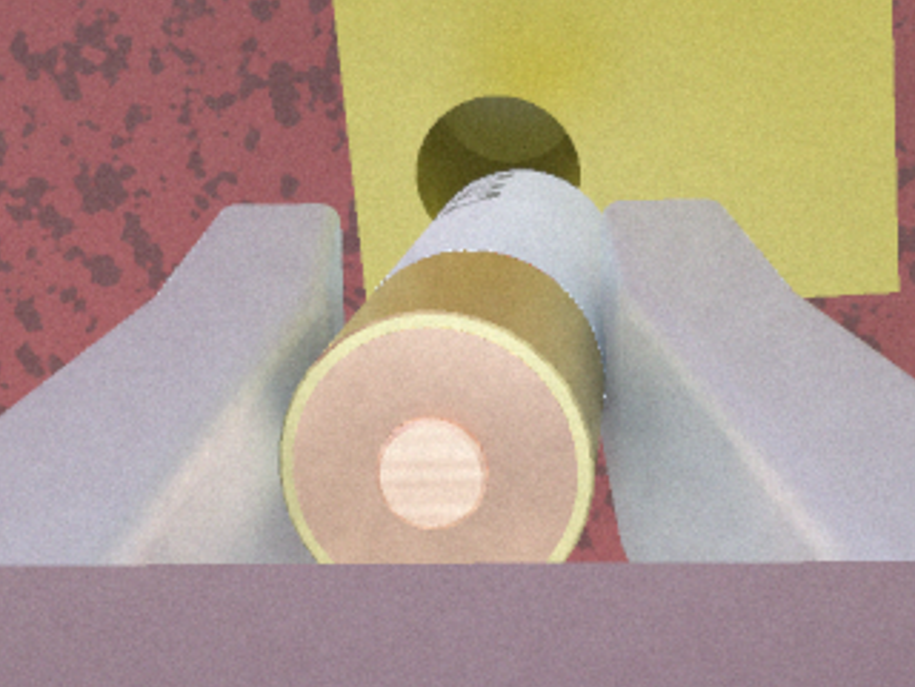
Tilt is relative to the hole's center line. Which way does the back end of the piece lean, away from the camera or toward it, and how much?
Toward the camera, 9.2 degrees.
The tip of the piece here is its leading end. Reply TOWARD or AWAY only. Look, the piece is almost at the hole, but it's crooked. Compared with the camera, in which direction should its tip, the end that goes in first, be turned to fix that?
TOWARD
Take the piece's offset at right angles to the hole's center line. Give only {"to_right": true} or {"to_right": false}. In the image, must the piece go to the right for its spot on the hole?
{"to_right": false}
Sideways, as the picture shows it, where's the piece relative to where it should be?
Too far right
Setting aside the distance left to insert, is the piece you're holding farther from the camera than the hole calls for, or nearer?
Nearer
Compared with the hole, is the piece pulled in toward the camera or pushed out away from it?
Pulled in
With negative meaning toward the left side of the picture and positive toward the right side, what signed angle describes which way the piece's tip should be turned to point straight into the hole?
-3.9°
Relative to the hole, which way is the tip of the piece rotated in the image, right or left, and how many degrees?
Right, 3.9 degrees
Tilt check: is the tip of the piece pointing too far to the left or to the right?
right
